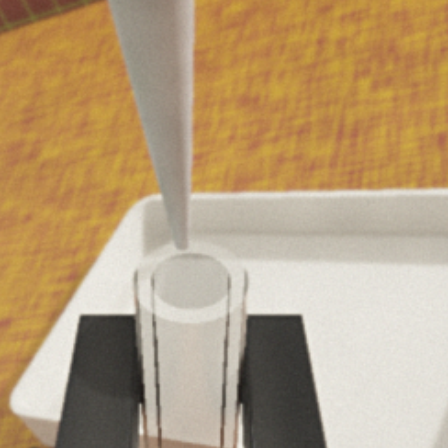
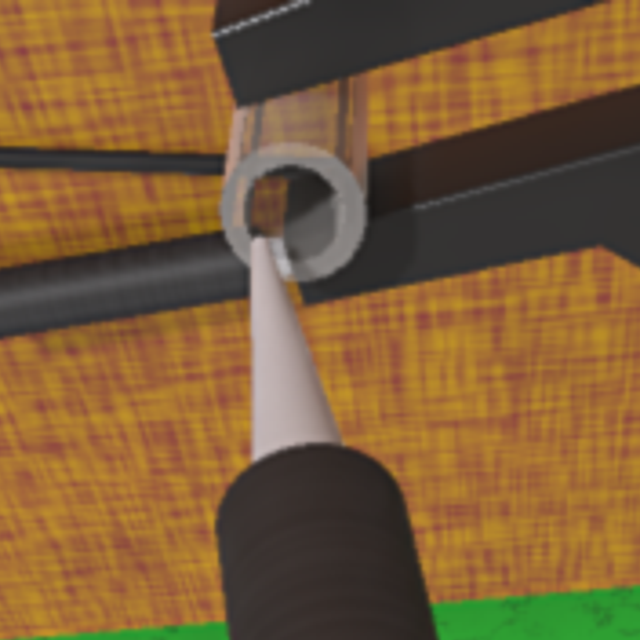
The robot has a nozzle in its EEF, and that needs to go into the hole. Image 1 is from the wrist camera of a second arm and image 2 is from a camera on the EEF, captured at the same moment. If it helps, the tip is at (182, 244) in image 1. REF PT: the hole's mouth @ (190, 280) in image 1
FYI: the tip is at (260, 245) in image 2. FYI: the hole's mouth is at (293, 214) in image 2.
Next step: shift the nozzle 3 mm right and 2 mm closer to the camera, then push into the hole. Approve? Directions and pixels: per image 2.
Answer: Not yet. Tilt the nozzle's tail end 8° left, pivoting on its tip. Then make that move, and slide it straight in.
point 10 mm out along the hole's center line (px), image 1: (190, 214)
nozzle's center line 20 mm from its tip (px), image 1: (166, 113)
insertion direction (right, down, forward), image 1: [0.00, 0.63, 0.78]
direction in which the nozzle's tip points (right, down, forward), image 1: [0.07, 0.52, 0.85]
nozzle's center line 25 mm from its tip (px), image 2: (288, 396)
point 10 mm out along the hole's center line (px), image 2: (288, 265)
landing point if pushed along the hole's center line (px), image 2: (261, 232)
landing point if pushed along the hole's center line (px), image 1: (182, 260)

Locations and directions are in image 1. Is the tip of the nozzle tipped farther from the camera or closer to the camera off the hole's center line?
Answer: farther

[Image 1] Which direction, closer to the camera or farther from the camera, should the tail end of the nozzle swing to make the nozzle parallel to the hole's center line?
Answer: farther

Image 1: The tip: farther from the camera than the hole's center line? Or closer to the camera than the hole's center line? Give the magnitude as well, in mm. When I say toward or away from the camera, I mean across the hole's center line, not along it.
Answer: 3 mm farther
